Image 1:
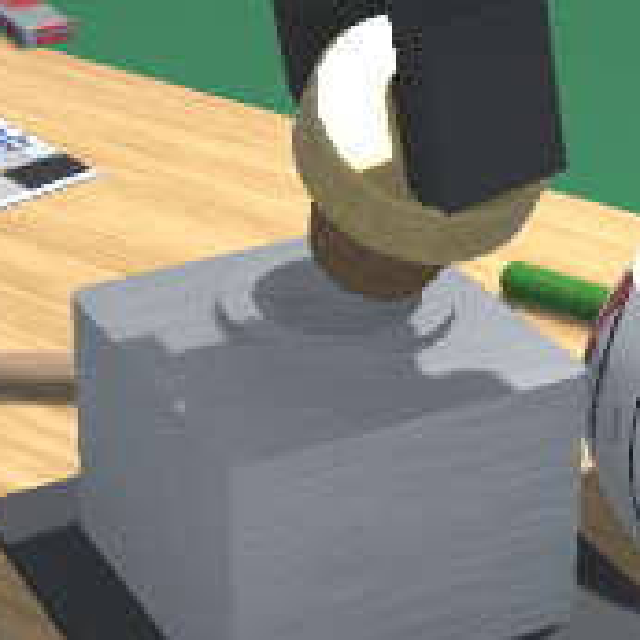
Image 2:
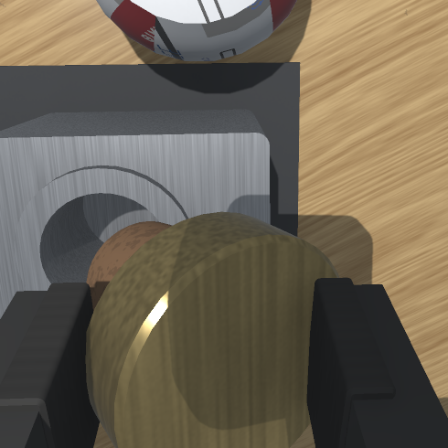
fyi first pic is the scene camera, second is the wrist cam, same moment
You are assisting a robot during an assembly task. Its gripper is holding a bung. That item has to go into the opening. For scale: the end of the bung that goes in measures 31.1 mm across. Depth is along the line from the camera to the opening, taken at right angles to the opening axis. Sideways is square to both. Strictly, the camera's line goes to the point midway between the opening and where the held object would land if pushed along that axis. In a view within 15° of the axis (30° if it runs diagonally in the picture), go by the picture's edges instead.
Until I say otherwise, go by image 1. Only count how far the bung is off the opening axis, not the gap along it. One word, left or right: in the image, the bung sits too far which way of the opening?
right
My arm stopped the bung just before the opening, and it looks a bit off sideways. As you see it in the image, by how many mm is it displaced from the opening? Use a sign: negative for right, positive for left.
-6.8 mm
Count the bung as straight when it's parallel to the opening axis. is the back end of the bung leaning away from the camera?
no
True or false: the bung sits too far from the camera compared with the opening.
False
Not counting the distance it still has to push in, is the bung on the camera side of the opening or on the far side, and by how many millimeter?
On the camera side, 9.4 mm.
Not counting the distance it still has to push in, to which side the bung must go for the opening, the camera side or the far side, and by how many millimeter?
To the far side, 9.4 mm.
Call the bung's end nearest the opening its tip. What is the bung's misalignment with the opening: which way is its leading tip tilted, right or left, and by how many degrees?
Left, 14 degrees
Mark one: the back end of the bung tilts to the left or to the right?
right
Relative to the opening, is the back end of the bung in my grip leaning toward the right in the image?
Yes
